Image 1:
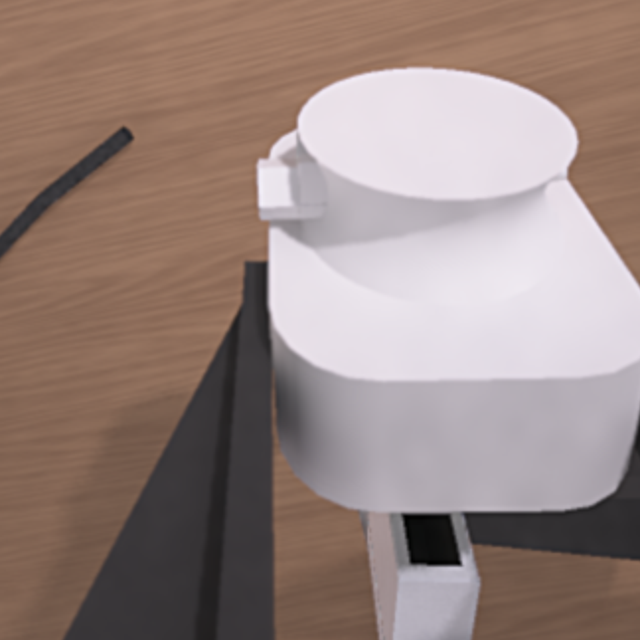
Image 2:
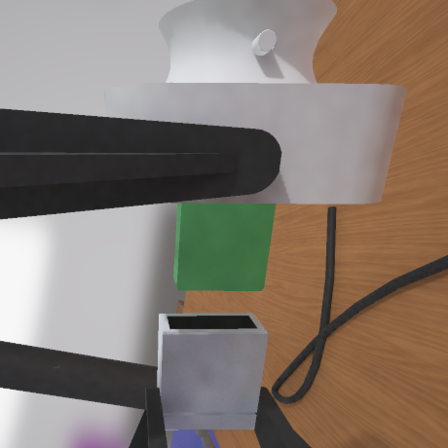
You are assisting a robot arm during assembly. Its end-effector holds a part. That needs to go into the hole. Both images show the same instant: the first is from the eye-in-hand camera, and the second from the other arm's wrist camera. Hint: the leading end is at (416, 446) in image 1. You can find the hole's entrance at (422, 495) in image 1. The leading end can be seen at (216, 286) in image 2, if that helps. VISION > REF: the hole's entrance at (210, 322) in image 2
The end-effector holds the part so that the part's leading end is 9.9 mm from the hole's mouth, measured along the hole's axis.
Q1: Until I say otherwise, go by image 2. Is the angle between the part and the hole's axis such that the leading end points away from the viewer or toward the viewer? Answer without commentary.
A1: toward
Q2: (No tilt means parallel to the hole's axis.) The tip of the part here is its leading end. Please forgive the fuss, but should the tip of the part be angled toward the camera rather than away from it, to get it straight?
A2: No
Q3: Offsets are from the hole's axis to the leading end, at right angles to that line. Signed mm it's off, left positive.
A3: -0.8 mm
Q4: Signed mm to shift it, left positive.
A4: 0.8 mm
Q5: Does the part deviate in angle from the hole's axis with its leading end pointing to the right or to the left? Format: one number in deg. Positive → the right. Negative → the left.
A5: -1
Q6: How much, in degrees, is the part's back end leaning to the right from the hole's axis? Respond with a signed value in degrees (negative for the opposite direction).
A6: 1
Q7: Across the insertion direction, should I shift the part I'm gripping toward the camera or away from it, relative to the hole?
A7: I should shift it toward the camera.
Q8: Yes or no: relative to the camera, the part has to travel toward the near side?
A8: Yes
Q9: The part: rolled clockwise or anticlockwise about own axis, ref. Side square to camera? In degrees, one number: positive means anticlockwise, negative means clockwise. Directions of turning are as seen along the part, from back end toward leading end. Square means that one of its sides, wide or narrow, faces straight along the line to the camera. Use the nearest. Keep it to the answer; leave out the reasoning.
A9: 15
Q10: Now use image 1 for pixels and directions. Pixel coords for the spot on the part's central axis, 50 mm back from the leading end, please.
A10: (429, 184)
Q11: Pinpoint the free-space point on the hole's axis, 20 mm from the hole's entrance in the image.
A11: (431, 408)
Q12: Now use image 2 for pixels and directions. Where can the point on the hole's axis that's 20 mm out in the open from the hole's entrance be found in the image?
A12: (216, 251)
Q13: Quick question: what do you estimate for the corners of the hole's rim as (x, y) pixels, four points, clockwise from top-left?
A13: (166, 316), (248, 315), (258, 328), (169, 329)
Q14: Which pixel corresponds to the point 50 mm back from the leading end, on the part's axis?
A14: (237, 73)
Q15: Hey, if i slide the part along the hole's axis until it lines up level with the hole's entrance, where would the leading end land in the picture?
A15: (213, 319)
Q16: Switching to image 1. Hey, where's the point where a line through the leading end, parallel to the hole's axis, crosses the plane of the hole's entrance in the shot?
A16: (412, 488)
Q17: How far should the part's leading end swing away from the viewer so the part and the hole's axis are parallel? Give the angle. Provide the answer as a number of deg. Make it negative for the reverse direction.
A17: 1
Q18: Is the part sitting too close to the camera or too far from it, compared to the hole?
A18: Too far
